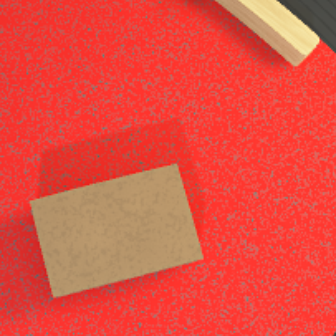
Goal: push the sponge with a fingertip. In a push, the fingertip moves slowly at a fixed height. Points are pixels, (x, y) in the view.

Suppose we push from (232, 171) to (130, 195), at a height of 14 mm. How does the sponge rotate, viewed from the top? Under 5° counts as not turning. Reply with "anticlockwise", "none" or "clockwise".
anticlockwise
